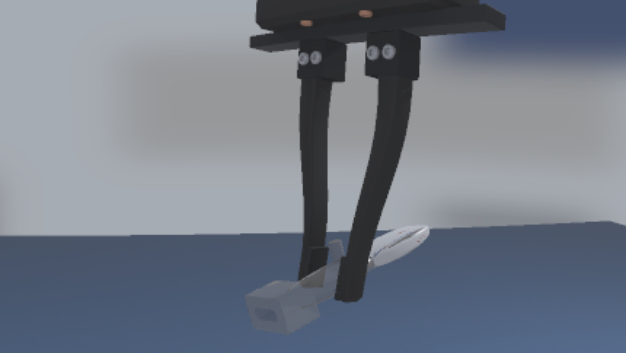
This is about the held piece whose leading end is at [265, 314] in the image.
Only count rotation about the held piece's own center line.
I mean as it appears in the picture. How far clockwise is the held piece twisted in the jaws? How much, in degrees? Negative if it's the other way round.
-13
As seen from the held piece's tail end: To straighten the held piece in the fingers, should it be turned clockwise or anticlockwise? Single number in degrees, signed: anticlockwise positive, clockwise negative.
13
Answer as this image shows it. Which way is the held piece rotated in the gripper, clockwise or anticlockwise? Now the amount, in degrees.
13° anticlockwise
